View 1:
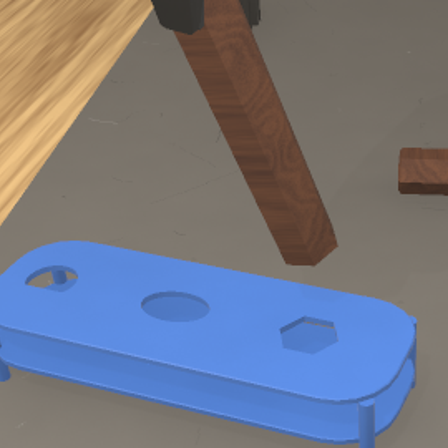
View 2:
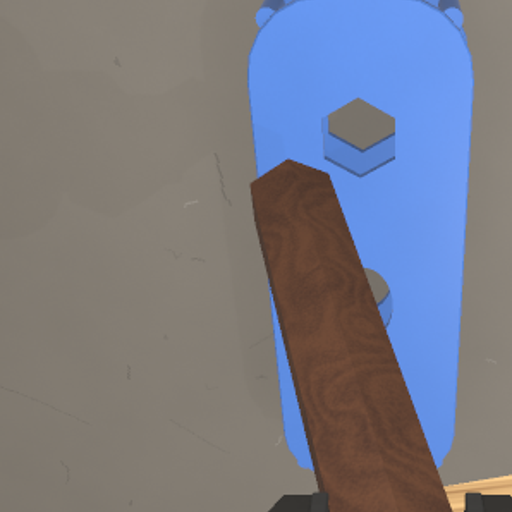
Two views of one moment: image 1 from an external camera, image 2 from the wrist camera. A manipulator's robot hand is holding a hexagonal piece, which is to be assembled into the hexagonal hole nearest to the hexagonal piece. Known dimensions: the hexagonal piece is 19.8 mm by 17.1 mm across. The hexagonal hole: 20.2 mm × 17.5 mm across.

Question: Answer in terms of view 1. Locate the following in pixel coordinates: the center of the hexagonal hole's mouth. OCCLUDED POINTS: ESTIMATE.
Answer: [308, 334]
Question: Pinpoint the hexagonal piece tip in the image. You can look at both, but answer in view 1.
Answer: [310, 247]
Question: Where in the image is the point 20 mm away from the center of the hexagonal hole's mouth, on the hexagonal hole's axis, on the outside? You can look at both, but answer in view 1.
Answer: [305, 282]
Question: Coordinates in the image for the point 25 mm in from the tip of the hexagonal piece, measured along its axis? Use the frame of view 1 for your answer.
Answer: [284, 188]
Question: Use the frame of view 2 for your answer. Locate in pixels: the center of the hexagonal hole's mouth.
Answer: [359, 138]
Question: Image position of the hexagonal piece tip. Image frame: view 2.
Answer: [290, 194]
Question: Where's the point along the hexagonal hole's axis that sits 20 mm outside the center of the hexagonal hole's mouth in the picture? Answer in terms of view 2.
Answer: [355, 172]
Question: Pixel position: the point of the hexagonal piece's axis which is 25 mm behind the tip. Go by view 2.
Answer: [311, 265]
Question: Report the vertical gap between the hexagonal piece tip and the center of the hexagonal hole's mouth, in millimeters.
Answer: 23
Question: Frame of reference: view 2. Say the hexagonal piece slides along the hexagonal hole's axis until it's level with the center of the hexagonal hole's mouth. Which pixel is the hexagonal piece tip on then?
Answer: [300, 154]
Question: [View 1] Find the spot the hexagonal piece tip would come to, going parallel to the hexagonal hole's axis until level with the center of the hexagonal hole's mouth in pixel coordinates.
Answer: [314, 306]
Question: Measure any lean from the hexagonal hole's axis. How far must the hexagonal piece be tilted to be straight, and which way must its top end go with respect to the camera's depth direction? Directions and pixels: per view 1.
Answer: 10 degrees, top end away from the camera
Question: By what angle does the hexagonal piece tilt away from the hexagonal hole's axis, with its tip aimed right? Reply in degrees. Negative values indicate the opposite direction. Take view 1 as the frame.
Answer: 16
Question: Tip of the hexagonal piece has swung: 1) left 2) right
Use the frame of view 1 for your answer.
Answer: 2
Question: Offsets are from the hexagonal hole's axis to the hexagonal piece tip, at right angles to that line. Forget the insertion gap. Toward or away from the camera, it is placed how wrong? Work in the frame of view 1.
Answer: Too far away from the camera
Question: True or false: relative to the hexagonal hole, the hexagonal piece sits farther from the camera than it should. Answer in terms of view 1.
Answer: True
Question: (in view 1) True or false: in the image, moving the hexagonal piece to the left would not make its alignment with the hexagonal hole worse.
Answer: True
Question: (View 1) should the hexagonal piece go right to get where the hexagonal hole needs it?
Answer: no
